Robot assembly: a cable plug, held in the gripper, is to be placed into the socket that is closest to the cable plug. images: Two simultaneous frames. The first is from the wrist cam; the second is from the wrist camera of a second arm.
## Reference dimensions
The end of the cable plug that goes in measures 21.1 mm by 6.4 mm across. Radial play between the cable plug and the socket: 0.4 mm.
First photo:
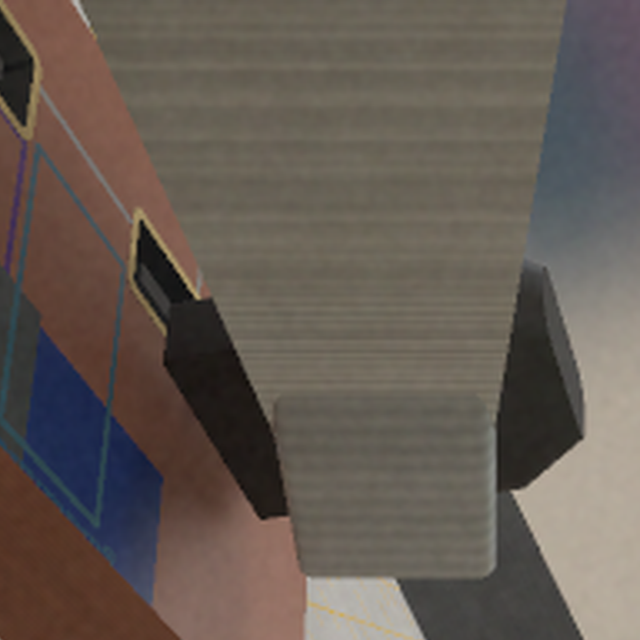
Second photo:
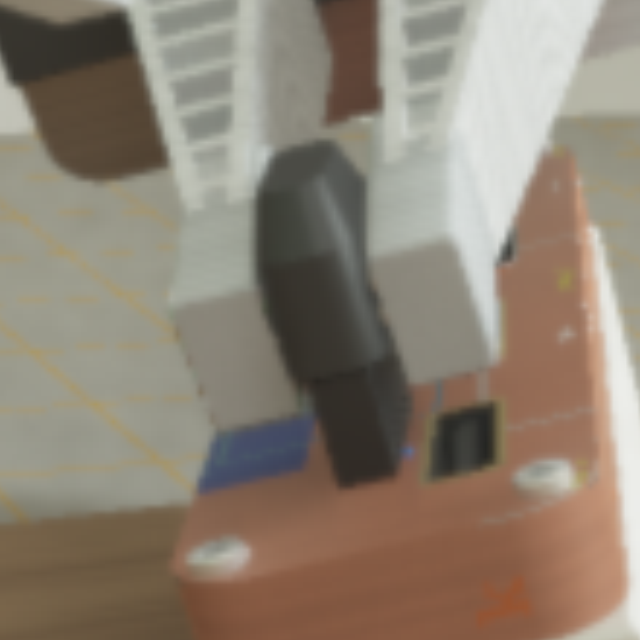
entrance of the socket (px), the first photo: x=195, y=334
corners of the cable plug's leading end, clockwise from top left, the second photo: x=357, y=416, x=414, y=403, x=399, y=478, x=338, y=492

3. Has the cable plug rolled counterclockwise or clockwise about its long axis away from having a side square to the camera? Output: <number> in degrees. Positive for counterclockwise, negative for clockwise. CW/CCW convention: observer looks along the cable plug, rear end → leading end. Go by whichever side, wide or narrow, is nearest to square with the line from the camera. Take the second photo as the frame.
-11
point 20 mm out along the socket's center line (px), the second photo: x=414, y=258
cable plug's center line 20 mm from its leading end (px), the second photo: x=325, y=266

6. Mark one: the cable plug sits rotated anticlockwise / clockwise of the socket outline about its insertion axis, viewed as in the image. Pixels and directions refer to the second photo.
clockwise

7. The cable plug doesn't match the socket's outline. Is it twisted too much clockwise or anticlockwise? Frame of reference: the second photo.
clockwise
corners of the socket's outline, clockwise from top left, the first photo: x=139, y=215, x=249, y=379, x=245, y=441, x=132, y=282
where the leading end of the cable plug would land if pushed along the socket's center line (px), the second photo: x=382, y=463

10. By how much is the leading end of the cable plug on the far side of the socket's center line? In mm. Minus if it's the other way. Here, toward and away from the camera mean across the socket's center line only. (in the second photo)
-0.1
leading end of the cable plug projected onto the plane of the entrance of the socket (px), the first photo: x=195, y=423
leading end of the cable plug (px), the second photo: x=377, y=446

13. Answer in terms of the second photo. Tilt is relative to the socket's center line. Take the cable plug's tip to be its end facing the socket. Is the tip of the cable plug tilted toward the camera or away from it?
away

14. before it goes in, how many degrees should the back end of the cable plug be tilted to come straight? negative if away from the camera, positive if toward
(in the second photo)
-2°
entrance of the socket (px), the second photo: x=464, y=440
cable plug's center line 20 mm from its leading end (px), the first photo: x=440, y=378
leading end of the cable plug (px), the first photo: x=216, y=418
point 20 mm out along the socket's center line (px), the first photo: x=410, y=285
